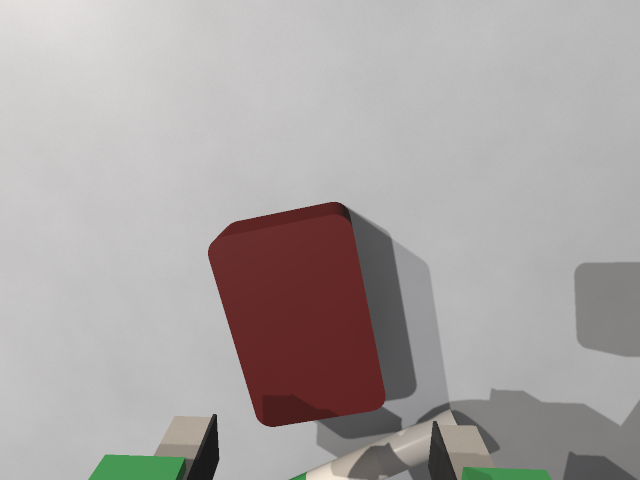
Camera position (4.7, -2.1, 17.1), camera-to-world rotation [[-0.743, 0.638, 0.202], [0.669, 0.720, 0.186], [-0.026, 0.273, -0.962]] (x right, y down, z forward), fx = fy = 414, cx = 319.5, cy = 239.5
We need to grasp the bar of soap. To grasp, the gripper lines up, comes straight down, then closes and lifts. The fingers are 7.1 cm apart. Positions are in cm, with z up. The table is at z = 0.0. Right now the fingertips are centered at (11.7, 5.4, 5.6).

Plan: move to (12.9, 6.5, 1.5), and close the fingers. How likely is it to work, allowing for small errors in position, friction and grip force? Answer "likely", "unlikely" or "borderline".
borderline

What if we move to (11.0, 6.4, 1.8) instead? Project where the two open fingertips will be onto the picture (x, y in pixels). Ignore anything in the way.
(270, 377) and (438, 382)

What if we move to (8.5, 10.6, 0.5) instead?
(376, 390) and (531, 395)

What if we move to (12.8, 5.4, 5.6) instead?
(196, 453) and (405, 460)

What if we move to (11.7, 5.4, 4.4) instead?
(226, 413) and (422, 419)

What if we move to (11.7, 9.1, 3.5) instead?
(297, 456) and (475, 462)

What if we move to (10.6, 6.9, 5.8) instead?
(271, 451) and (487, 458)
